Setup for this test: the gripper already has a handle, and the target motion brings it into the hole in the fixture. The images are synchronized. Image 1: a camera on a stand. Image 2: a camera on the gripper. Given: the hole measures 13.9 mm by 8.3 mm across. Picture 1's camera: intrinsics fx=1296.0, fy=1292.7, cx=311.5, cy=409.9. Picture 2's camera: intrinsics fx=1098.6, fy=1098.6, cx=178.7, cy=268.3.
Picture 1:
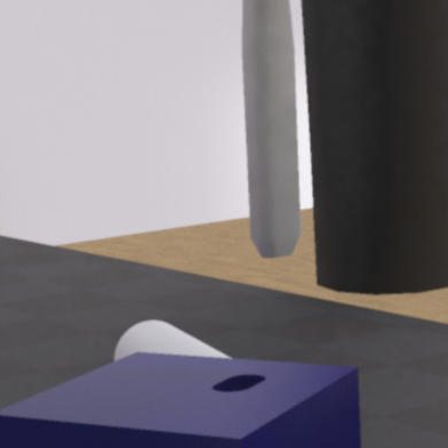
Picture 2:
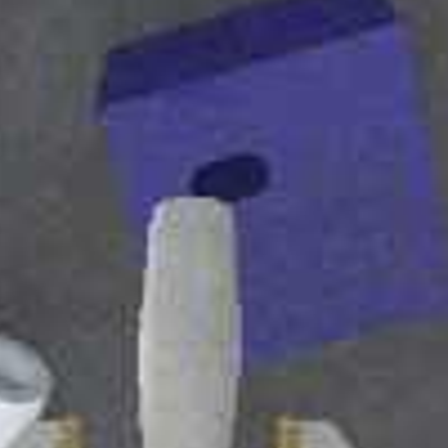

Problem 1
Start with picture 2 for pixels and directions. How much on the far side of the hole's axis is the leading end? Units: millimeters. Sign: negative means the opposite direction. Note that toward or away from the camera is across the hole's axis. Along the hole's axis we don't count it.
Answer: -6.7

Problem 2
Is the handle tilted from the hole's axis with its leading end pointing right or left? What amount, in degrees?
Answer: 1.3° right

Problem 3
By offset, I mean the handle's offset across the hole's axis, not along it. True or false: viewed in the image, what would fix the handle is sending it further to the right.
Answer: True

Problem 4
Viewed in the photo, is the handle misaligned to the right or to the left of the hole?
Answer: Left

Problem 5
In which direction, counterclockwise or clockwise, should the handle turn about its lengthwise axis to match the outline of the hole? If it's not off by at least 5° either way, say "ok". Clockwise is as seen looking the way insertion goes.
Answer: counterclockwise

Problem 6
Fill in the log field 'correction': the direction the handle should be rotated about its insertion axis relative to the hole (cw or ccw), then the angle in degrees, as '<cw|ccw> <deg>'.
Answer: ccw 16.7
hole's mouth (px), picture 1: (239, 383)
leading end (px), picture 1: (276, 255)
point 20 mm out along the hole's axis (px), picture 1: (232, 285)
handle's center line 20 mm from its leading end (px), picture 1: (272, 153)
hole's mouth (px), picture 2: (229, 180)
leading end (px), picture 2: (193, 208)
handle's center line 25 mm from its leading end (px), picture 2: (191, 289)
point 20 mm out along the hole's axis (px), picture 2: (235, 230)
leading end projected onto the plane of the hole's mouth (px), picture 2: (191, 145)
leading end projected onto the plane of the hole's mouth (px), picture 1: (283, 380)
